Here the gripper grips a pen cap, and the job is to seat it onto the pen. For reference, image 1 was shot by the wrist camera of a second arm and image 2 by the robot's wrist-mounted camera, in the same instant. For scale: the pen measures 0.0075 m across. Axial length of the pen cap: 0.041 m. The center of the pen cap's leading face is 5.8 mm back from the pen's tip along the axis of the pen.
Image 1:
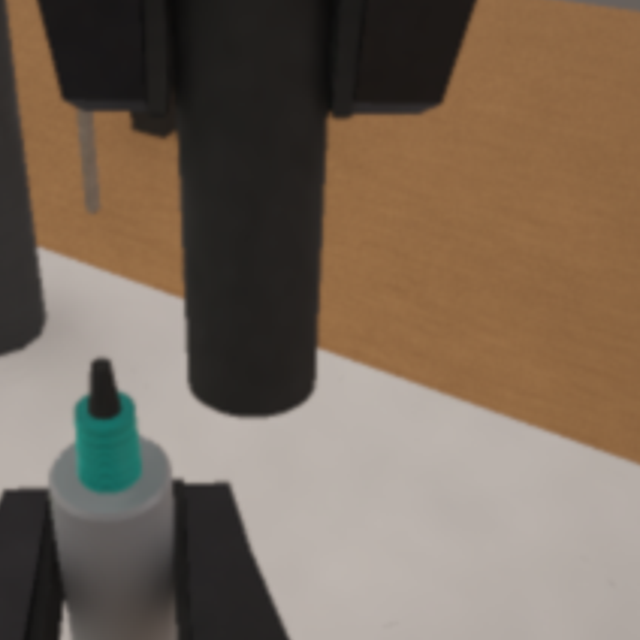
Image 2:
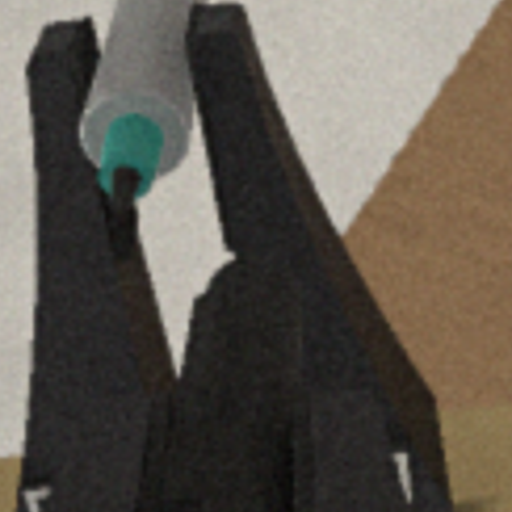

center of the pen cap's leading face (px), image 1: (251, 382)
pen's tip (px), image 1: (100, 364)
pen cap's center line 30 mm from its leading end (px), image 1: (251, 36)
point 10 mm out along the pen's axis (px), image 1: (93, 283)
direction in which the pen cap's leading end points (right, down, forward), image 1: [0.04, 0.88, 0.47]
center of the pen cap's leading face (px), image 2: (254, 295)
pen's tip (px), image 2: (120, 206)
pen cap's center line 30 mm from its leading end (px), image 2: (235, 477)
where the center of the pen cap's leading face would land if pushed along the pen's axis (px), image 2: (255, 265)
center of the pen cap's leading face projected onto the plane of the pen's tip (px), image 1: (249, 430)

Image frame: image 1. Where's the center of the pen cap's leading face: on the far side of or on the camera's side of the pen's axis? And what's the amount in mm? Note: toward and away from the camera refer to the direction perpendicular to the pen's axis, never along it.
camera's side, 10.7 mm

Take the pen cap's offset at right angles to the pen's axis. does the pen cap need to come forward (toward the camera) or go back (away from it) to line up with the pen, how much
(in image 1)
back, 10.7 mm

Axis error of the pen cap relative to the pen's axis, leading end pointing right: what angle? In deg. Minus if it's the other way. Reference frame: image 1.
1

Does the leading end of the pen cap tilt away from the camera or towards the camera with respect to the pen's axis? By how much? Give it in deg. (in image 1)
towards, 6 degrees

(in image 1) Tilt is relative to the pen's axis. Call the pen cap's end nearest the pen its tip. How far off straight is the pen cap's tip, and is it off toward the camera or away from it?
6°, toward the camera

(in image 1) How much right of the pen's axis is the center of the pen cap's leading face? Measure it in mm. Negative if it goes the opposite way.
14.5

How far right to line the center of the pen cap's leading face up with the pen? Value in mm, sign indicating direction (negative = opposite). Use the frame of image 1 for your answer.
-14.5

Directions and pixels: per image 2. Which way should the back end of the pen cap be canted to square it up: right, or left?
It should be canted right.
